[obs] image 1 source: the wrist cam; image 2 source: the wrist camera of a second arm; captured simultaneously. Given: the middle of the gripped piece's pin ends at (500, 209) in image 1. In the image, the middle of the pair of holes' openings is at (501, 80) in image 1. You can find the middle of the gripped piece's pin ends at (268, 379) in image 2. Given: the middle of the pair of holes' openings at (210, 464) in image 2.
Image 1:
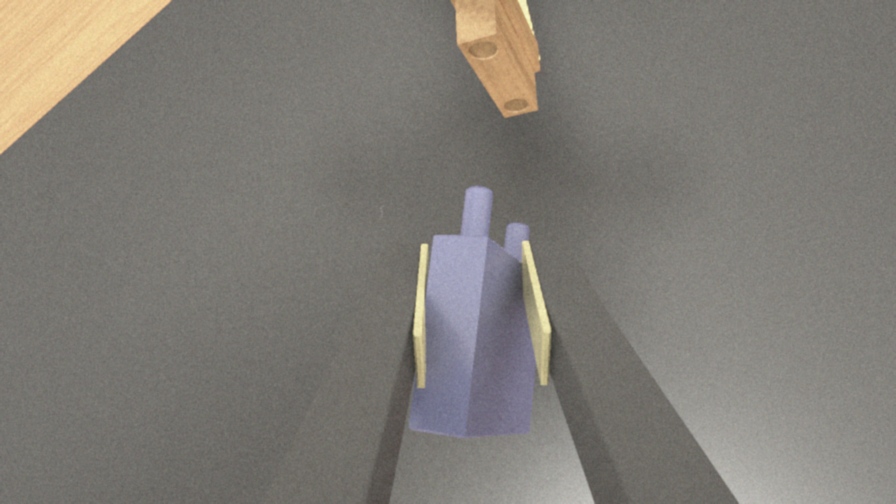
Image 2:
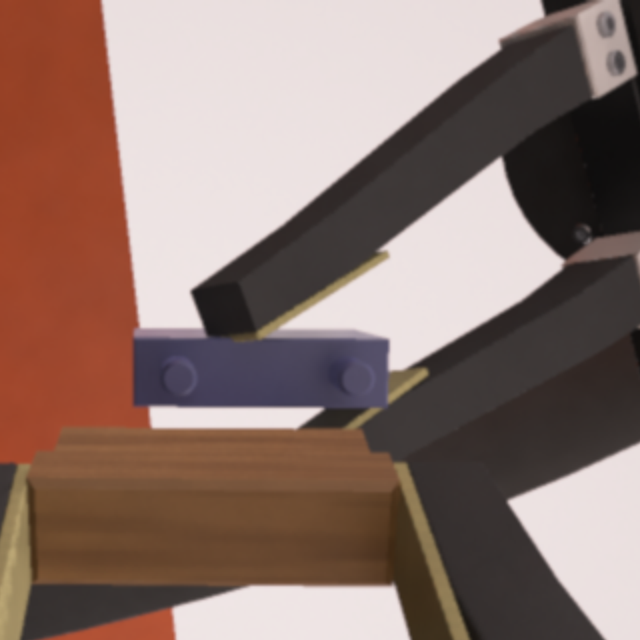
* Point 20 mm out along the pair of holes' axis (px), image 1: (505, 148)
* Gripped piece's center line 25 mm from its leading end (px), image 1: (488, 315)
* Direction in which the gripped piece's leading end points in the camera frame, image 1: [0.12, -0.97, 0.20]
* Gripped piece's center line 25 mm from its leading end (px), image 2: (254, 367)
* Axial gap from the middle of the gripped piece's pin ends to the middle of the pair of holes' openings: 40.1 mm
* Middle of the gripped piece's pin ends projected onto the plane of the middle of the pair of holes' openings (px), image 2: (282, 463)
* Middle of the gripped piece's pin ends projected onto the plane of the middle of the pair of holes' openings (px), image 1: (491, 61)

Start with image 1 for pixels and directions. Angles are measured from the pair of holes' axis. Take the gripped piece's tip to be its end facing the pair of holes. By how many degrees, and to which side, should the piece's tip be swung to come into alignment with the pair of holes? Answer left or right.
10 degrees, left

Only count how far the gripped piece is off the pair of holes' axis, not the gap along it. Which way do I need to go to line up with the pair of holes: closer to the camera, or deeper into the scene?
Deeper into the scene.

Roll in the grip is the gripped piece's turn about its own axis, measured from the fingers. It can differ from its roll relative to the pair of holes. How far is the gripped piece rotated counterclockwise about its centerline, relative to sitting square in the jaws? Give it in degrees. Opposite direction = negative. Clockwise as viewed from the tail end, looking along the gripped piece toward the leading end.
22

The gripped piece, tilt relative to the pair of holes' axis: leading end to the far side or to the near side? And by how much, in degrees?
6° to the near side

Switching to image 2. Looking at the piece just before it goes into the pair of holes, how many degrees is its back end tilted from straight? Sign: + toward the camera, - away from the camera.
-11°
